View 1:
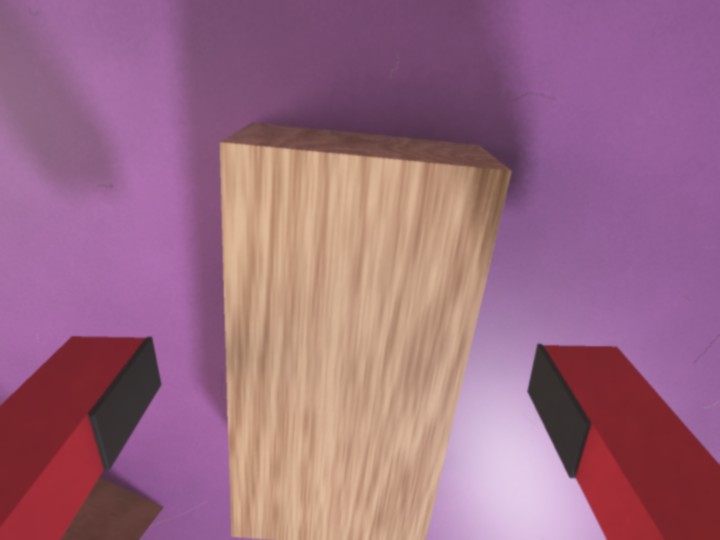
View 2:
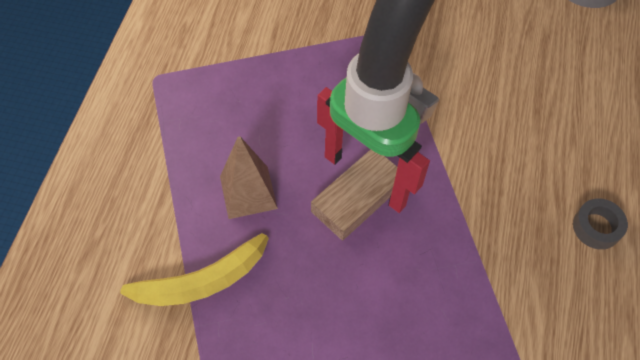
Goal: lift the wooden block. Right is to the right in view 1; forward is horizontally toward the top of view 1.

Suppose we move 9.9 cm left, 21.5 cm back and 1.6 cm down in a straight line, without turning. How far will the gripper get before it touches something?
About 4.0 cm
